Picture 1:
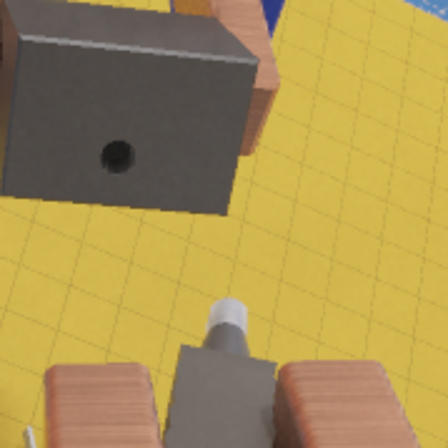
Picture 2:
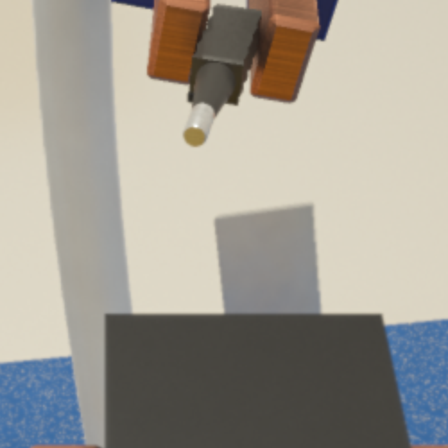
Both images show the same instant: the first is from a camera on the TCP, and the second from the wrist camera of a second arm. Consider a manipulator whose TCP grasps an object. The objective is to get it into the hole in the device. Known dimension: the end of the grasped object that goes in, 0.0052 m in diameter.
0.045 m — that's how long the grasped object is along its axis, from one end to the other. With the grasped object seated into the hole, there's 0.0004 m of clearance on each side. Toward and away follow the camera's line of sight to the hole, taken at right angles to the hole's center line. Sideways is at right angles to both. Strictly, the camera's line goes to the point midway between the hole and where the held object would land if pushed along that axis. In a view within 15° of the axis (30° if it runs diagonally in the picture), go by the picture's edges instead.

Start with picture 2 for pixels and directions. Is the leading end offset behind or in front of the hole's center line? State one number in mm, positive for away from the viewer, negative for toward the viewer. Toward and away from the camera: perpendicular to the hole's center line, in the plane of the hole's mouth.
-1
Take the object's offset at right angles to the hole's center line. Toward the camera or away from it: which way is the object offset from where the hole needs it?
Toward
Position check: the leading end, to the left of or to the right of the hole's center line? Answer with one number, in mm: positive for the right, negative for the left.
-3
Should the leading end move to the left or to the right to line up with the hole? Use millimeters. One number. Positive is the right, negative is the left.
3
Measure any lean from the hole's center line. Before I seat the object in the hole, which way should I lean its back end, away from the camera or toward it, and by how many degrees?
Toward the camera, by 5 degrees.
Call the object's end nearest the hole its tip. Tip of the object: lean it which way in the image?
Right
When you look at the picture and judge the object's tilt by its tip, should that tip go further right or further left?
The tip should go further right.
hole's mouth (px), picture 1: (117, 157)
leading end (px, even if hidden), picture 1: (228, 314)
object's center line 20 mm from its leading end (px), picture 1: (221, 384)
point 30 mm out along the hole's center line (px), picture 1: (149, 217)
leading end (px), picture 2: (194, 136)
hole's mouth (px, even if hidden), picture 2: (235, 390)
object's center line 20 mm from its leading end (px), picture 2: (214, 84)
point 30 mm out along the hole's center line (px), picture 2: (223, 264)
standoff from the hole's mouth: 67 mm
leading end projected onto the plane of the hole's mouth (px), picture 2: (214, 387)
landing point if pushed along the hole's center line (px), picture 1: (138, 156)
